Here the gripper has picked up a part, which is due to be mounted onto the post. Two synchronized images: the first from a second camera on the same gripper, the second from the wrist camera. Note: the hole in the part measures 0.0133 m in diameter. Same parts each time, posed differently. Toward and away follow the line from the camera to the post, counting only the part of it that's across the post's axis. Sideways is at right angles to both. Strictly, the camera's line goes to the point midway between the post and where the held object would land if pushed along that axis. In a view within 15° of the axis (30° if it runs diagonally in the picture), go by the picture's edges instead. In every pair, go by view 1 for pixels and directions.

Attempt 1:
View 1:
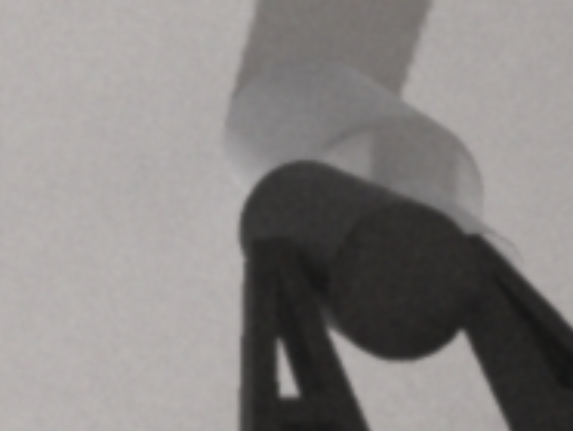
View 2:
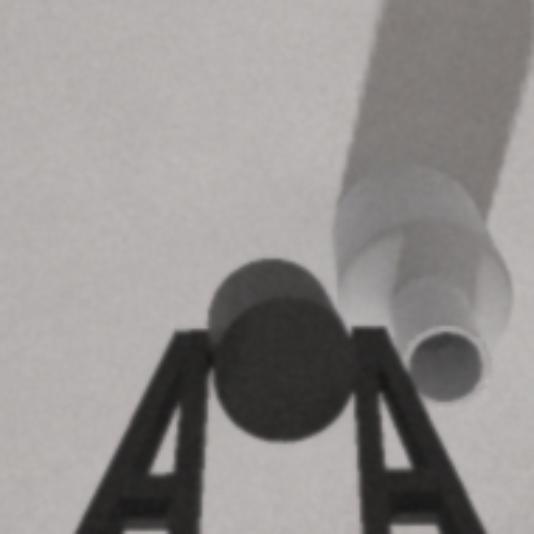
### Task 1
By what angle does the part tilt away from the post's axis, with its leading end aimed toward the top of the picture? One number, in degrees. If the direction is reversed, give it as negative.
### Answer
-10

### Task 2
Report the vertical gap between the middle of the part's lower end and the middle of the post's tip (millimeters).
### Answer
4.0

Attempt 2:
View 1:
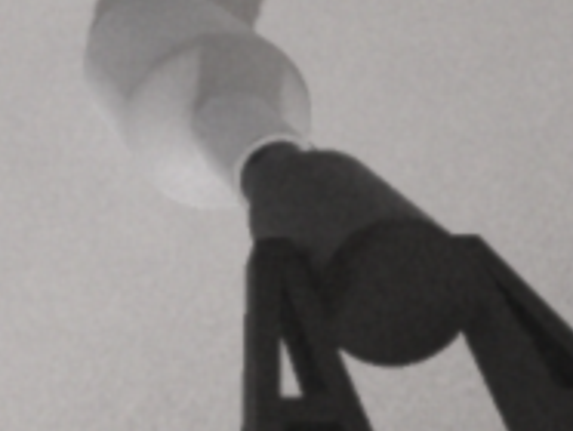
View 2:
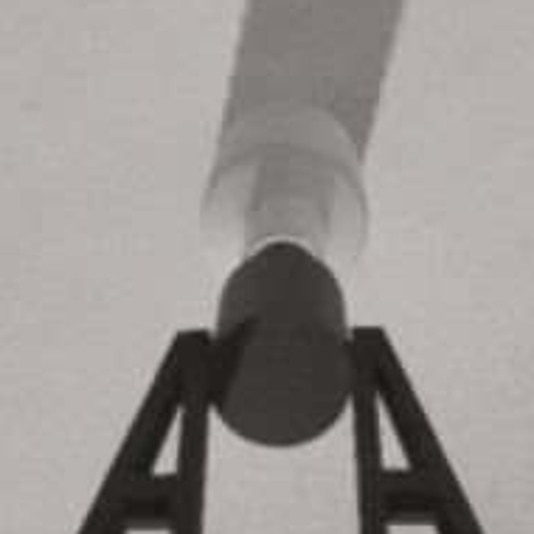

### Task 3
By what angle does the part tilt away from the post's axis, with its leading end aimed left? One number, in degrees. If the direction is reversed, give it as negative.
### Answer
0

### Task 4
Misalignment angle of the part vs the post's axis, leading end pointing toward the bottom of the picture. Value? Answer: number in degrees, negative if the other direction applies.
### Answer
0

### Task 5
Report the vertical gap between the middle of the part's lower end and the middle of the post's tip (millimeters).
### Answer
11.9
